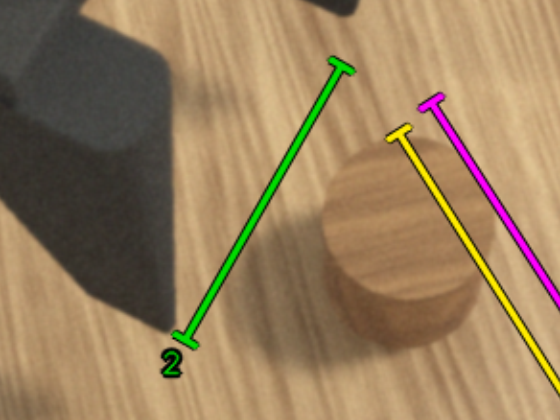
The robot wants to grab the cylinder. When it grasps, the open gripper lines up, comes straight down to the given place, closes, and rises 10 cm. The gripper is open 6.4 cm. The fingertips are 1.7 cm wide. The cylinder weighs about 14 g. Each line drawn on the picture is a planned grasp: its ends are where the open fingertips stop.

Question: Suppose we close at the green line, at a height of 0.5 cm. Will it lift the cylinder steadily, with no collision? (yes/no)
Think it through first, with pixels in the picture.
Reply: Open fingertips: [185, 339] and [341, 65]
Way in: clear.
Between the pads: nothing. They close 0.6 cm to the side of it.
Answer: no
